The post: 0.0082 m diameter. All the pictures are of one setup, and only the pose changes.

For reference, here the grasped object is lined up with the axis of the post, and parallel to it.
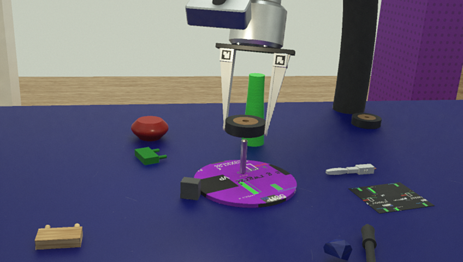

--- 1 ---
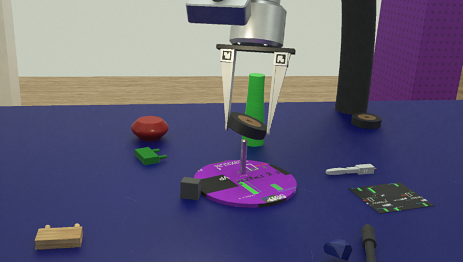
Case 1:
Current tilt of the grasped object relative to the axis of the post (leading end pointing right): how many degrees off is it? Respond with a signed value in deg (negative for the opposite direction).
-19
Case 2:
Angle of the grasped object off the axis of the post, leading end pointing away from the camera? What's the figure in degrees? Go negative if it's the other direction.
-3
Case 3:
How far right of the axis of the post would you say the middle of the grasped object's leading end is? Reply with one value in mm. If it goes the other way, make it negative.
0
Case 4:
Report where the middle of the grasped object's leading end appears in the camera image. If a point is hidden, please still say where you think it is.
x=245, y=130
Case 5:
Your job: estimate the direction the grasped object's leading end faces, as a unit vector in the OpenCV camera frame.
[-0.37, 0.89, 0.28]
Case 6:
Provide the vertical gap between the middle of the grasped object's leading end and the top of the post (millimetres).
12

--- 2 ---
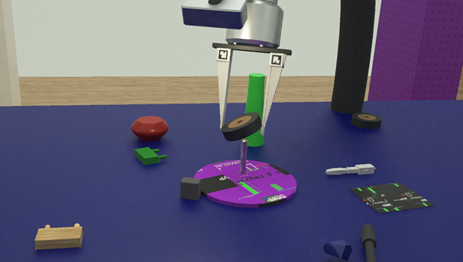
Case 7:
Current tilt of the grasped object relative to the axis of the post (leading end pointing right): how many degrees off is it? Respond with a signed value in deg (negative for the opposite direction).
+25
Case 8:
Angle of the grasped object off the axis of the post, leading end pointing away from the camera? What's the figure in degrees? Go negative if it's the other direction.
+1
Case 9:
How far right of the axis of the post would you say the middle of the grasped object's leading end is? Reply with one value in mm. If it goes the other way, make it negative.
-1
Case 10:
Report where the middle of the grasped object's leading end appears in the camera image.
x=244, y=131
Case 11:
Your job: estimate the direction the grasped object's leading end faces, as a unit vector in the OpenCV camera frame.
[0.39, 0.87, 0.30]
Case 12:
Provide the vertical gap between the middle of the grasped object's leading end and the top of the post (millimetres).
11

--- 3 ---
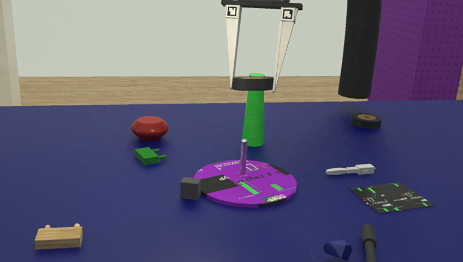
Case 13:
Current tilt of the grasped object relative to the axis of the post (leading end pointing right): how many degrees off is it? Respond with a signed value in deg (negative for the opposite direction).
+3
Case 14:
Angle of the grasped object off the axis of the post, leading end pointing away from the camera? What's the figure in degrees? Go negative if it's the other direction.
-9
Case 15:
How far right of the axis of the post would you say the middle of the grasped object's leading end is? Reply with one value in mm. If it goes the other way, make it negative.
+7
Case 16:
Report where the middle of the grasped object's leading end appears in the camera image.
x=253, y=89
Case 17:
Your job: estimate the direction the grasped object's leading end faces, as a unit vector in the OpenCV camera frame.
[0.01, 0.99, 0.17]
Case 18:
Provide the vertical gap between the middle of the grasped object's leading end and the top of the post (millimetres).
67

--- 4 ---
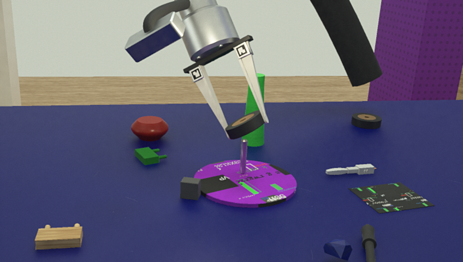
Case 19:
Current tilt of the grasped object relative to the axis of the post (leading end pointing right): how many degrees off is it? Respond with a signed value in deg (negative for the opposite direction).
+31
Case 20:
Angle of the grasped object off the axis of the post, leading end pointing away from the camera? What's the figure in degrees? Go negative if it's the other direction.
-6
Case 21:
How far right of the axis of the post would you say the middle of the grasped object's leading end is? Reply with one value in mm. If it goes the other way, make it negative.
+4
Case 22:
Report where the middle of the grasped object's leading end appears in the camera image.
x=248, y=129
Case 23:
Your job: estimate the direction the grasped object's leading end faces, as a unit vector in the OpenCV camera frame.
[0.47, 0.87, 0.17]
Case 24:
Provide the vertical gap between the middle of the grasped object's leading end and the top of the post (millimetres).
14

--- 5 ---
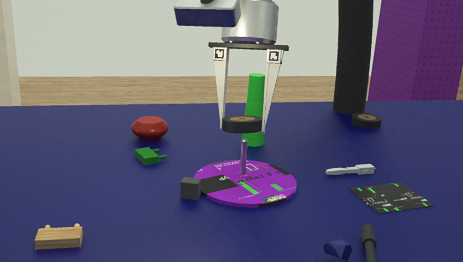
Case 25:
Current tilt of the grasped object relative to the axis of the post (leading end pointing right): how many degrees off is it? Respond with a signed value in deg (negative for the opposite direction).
+4
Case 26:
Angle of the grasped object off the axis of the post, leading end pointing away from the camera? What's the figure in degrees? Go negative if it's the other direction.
-8
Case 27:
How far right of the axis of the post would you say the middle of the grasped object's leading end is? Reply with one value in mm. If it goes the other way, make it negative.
-3
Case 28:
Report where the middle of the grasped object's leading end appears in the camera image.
x=242, y=129
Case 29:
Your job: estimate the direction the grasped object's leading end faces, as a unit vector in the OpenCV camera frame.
[0.02, 0.98, 0.19]
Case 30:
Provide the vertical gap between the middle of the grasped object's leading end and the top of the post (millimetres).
15

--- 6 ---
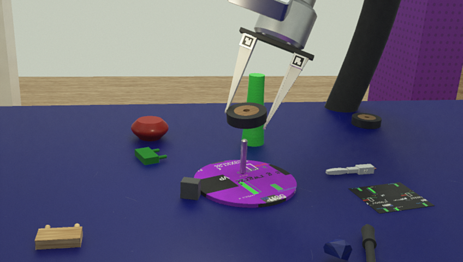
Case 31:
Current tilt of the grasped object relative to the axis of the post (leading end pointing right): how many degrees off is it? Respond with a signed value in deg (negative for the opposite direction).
+5
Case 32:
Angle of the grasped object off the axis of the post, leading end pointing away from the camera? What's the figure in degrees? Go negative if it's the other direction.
+7
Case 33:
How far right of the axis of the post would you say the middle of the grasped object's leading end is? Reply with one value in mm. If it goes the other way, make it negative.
+2
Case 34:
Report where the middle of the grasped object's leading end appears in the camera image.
x=246, y=120
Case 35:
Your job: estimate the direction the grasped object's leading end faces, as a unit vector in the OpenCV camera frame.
[0.05, 0.90, 0.44]
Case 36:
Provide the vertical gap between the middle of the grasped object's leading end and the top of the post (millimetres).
23

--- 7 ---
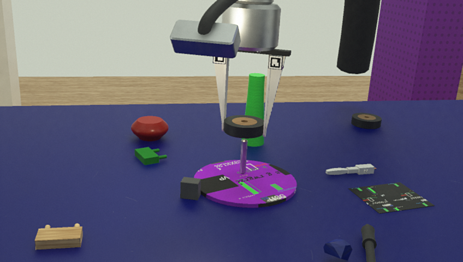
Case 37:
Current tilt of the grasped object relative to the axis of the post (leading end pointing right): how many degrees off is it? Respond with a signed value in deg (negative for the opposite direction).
0
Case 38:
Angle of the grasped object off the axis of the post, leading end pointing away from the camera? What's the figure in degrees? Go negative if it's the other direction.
0
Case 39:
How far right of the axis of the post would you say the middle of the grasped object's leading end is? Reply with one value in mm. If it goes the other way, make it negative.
-1
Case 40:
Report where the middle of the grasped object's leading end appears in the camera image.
x=243, y=131
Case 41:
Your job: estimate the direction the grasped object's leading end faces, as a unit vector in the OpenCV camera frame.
[-0.05, 0.94, 0.33]
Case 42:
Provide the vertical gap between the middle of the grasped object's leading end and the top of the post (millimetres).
11
